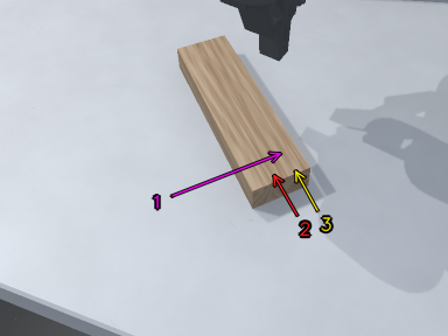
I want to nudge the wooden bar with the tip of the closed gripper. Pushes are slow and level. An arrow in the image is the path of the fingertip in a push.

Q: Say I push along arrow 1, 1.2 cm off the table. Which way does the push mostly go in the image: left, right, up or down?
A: right

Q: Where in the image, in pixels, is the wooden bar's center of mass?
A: (236, 111)

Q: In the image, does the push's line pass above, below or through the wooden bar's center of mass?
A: Below it

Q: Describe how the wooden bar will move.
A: It slides, and turns counterclockwise by about 25° (seen from above).
